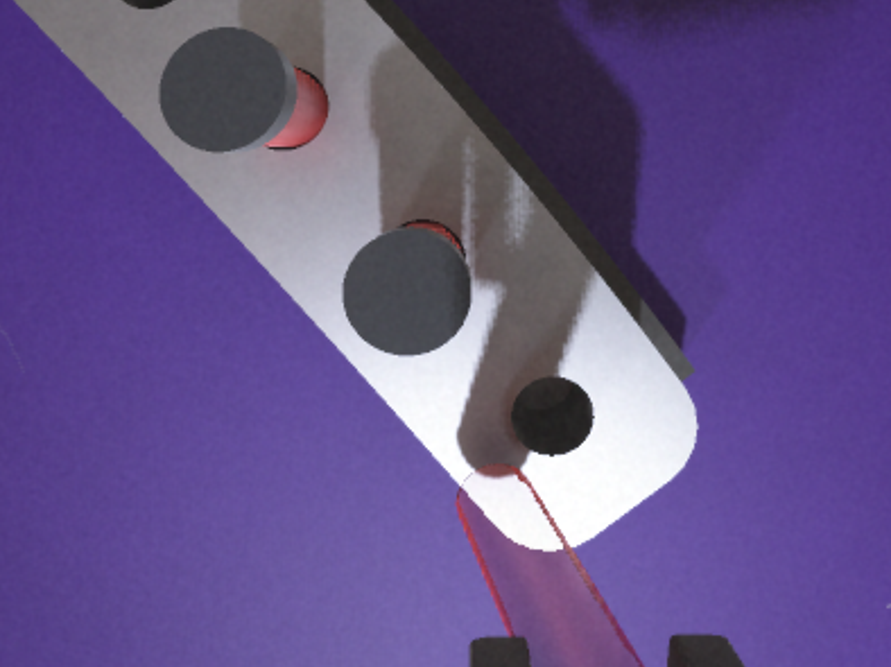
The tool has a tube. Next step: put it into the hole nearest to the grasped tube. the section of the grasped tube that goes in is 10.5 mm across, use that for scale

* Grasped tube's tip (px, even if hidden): (493, 497)
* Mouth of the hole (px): (552, 416)
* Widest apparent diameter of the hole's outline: 83 px
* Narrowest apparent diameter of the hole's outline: 79 px
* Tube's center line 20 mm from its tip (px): (529, 567)
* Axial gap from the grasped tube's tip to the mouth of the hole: 7.6 mm
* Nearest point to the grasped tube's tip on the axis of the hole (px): (557, 431)
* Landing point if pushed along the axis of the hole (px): (492, 479)
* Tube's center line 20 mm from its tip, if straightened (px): (498, 557)

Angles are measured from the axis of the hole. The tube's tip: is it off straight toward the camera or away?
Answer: Toward, by 6°.

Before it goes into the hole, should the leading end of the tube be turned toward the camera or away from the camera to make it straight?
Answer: away

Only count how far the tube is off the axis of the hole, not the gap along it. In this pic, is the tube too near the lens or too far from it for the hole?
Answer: Too far

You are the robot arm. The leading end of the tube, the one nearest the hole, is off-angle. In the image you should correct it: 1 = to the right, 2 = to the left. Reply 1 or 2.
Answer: 1

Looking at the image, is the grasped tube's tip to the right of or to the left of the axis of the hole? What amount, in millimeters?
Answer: 9.8 mm left

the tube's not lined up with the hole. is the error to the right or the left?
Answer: to the left
